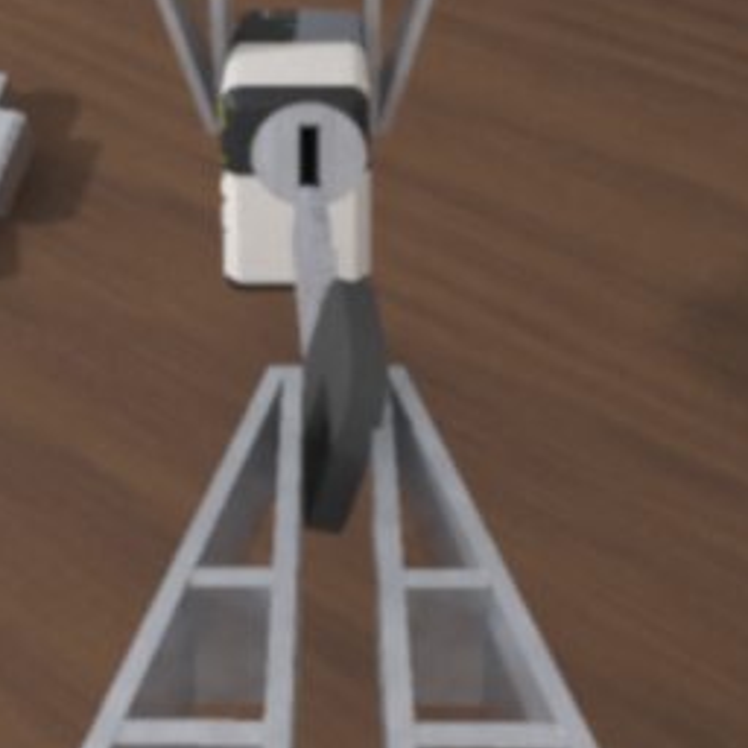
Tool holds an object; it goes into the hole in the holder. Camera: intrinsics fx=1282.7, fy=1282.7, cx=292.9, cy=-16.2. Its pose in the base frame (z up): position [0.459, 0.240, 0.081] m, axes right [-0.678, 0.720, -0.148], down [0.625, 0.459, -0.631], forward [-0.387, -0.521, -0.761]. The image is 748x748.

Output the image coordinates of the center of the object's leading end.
(307, 198)

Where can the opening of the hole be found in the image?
(309, 156)

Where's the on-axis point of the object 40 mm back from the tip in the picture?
(339, 427)

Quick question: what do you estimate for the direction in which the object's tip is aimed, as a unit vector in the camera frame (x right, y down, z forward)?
[-0.06, -0.35, 0.94]

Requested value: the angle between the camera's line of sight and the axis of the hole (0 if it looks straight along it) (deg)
26°

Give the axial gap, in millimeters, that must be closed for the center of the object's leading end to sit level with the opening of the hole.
8.6 mm

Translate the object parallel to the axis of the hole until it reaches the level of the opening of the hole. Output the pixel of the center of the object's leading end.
(309, 166)

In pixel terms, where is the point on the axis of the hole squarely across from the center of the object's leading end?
(308, 188)

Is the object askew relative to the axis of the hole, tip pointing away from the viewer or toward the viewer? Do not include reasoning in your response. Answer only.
toward

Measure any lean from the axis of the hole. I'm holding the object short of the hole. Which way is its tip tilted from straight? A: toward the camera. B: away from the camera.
A

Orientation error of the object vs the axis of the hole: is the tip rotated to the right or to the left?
left

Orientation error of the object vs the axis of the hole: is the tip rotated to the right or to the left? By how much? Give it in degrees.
left, 5°

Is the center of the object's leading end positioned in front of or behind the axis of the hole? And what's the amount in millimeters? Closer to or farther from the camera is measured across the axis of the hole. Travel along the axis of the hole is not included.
behind, 1.4 mm

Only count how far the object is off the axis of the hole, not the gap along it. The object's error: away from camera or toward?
Away from the camera.

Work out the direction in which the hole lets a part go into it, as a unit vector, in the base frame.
[-0.58, -0.62, -0.53]

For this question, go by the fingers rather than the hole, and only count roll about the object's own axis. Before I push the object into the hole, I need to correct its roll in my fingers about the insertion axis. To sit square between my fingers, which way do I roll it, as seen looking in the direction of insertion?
Counterclockwise

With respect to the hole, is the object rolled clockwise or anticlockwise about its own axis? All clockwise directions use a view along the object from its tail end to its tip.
clockwise

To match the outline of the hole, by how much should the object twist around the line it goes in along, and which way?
Anticlockwise, 16°.

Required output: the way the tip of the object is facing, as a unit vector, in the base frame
[-0.54, -0.69, -0.49]

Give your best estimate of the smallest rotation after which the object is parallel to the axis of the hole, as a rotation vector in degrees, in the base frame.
[4, 0, -4]
